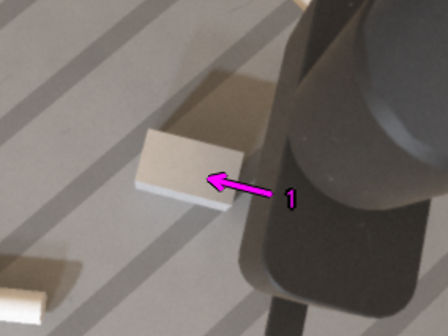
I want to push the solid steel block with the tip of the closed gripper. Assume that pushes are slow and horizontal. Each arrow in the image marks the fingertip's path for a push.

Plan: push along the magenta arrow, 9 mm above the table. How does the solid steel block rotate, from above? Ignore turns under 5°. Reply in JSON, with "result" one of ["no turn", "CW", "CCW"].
{"result": "no turn"}

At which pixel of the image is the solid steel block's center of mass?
[187, 171]

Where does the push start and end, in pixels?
From [269, 194] to [210, 178]
